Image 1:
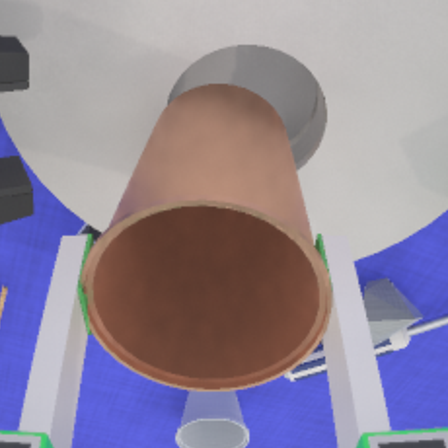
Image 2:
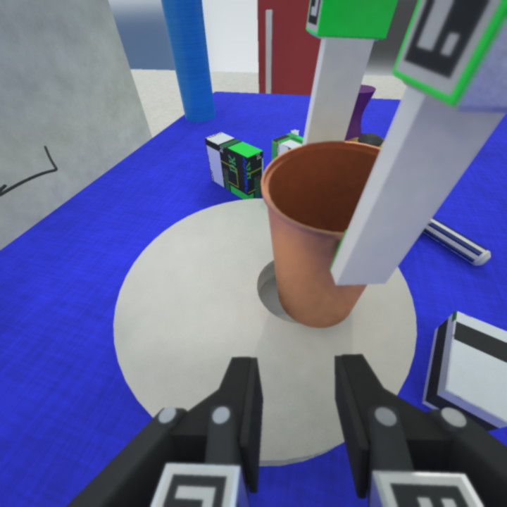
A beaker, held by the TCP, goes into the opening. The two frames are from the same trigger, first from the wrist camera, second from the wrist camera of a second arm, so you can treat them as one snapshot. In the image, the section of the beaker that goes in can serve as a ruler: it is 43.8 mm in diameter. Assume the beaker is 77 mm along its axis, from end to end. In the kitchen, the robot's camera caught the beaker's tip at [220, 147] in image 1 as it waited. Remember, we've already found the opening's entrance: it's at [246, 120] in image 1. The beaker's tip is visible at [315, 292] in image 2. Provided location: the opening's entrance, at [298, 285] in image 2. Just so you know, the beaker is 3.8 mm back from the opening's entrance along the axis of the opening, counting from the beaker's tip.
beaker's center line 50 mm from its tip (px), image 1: [211, 235]
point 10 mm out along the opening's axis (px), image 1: [248, 135]
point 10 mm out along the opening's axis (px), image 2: [300, 275]
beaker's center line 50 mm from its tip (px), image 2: [327, 233]
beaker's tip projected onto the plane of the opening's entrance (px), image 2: [314, 295]
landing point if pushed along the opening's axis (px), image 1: [219, 141]
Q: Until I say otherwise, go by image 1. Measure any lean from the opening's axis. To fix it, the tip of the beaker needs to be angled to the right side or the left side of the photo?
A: It needs to be angled to the left side.
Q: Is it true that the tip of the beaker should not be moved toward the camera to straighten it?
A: No
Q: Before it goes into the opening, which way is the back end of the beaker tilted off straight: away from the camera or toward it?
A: The back end is tilted 4° toward the camera.
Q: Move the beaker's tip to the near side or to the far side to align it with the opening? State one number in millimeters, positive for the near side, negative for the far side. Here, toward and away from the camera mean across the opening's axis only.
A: +7
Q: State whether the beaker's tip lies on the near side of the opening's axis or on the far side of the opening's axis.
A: far side
